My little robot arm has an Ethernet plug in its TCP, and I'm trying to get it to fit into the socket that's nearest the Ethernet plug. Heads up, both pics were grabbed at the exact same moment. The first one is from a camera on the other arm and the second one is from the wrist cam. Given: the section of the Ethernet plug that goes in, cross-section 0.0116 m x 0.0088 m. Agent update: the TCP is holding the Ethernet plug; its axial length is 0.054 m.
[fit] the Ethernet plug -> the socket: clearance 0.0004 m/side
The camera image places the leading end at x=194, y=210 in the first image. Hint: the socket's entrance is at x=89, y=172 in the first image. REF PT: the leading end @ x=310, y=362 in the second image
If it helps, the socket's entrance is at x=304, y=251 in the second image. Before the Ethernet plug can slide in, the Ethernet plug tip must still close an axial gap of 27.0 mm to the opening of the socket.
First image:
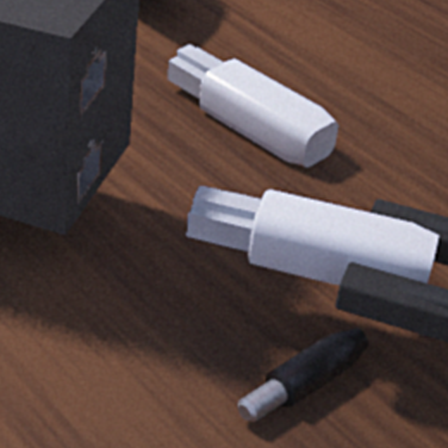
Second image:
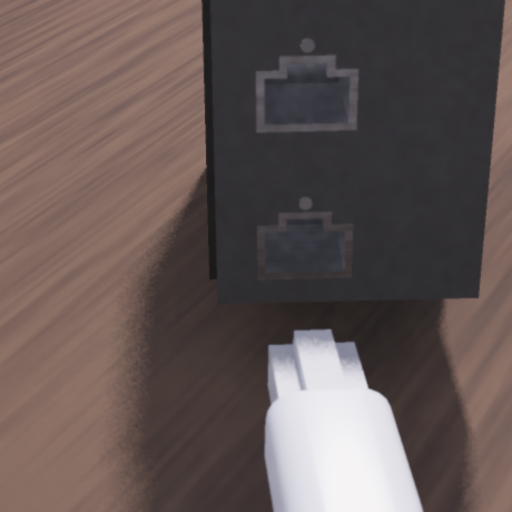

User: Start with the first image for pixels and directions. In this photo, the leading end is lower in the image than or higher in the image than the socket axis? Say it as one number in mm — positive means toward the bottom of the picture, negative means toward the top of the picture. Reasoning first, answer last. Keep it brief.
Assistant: Leading end at x=194, y=210, socket at x=89, y=172
Gap along the axis ≈ 27.0 mm
Pushed straight in, it lands at x=87, y=180
Its miss has a component of 7.8 px toward the bottom of the picture
Scale that way ≈ 4.16 px/mm
Offset = 7.8 / 4.16 = 1.9 mm
So: +1.9
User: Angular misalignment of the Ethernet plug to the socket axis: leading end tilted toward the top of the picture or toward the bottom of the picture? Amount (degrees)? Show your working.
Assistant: Leading end at x=194, y=210
50 mm back along its center line: x=413, y=263
If it were straight, that would be at x=410, y=271
The difference has a component of 9.0 px toward the top of the picture
At about 4.55 px/mm, that's 9.0 / 4.55 = 2.0 mm
Its tail end leans asin(2.0 / 50) = 2° that way, so its leading end points toward the bottom of the picture
So: 2° down
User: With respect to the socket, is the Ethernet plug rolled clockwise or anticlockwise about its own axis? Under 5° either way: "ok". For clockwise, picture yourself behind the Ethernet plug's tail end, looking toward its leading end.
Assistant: ok
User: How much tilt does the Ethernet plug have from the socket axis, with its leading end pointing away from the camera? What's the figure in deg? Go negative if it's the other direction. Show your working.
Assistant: If it were straight, the Ethernet plug would be seen about 78° from end-on
It's seen about 80° from end-on
Its tail end leans 80 - 78 = 2° further from the camera, so its leading end points nearer to the camera
So: -2
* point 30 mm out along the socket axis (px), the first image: x=208, y=206
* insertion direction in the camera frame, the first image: [-0.90, -0.26, 0.35]
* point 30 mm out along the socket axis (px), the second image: x=320, y=366
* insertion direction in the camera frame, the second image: [0.00, -0.47, 0.88]
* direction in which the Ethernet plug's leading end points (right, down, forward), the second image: [-0.06, -0.47, 0.88]
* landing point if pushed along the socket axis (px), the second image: x=297, y=260
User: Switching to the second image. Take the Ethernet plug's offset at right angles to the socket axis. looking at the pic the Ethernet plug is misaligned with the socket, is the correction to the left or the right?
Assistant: to the right
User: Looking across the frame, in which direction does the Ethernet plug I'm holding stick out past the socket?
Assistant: To the left.
